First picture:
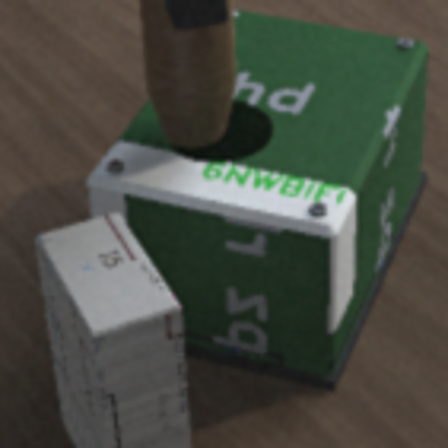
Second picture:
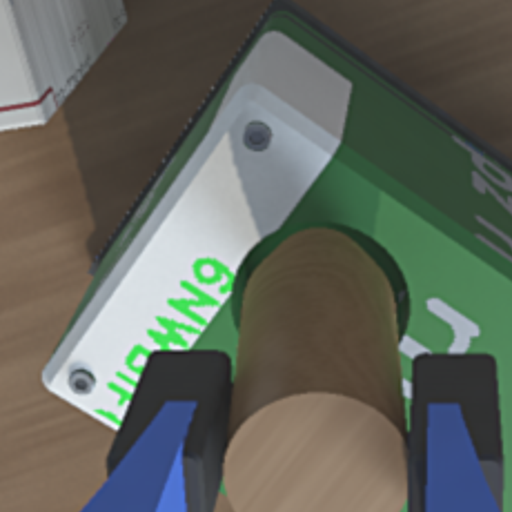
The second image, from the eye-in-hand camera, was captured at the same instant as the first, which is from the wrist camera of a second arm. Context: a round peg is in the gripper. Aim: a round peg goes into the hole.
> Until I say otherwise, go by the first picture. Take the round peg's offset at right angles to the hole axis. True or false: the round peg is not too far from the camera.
True
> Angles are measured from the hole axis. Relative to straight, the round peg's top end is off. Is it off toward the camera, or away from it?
away
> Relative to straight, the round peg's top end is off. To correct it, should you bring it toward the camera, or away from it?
toward
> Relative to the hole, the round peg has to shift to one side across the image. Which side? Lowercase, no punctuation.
right
